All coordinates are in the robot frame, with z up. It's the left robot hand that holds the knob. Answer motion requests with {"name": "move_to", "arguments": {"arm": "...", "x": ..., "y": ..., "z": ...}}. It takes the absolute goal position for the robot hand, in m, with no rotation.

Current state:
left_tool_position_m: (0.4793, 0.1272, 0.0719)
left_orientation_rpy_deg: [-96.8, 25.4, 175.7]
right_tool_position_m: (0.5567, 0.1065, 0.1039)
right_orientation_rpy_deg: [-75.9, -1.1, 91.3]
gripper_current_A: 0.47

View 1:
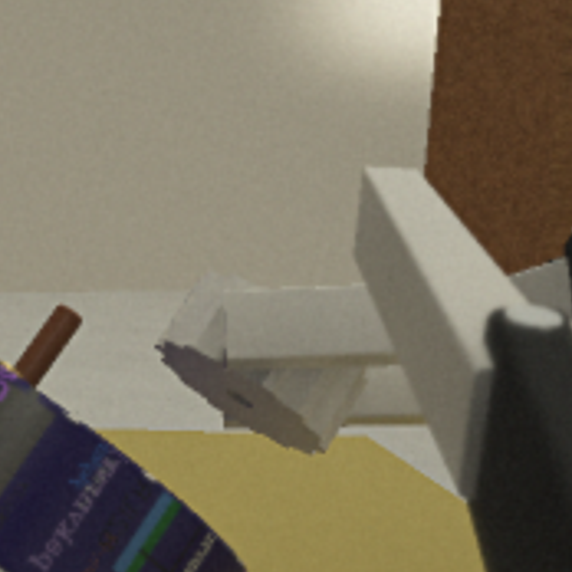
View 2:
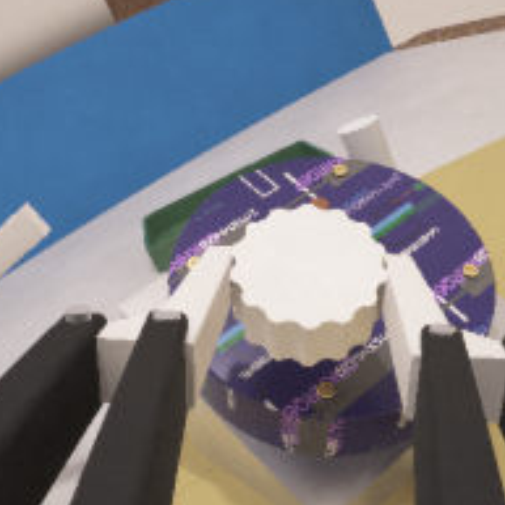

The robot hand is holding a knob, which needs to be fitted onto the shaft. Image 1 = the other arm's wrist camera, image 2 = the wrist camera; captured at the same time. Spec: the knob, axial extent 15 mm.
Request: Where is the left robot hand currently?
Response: (0.4793, 0.1272, 0.0719)
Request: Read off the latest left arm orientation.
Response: [-96.8, 25.4, 175.7]
